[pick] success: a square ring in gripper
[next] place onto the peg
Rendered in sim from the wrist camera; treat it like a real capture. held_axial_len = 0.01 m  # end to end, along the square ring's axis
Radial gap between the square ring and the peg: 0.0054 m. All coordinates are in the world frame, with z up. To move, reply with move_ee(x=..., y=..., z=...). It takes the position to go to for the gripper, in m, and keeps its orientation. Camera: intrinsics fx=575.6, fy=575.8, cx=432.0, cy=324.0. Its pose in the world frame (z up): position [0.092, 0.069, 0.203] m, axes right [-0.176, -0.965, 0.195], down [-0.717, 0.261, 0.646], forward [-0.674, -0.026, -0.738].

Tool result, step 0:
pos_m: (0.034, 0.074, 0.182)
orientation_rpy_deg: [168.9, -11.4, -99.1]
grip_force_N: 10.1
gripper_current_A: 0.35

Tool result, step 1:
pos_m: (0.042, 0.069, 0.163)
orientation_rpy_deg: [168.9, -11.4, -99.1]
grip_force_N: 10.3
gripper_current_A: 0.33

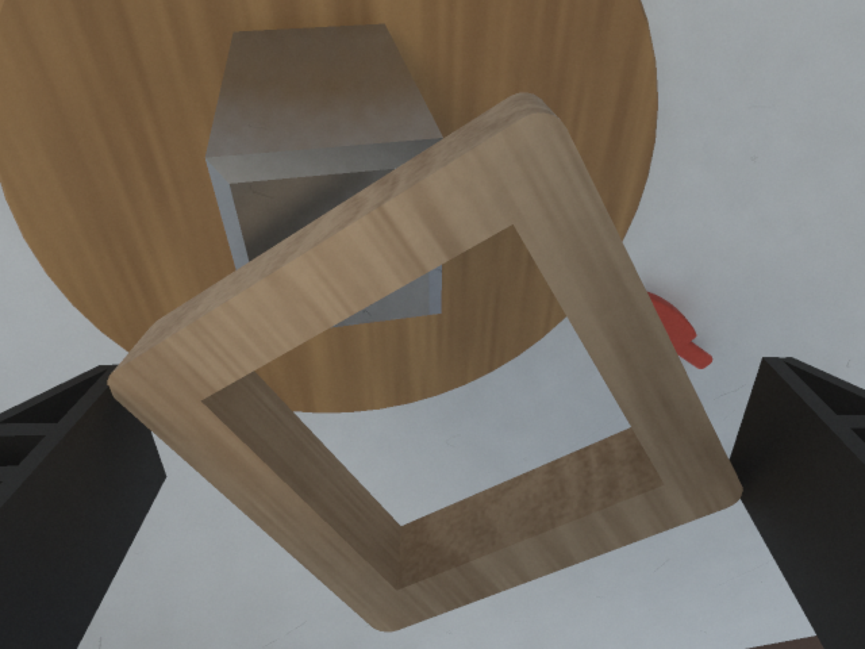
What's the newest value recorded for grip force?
10.3 N
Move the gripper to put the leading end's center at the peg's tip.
move_ee(x=0.057, y=0.076, z=0.153)
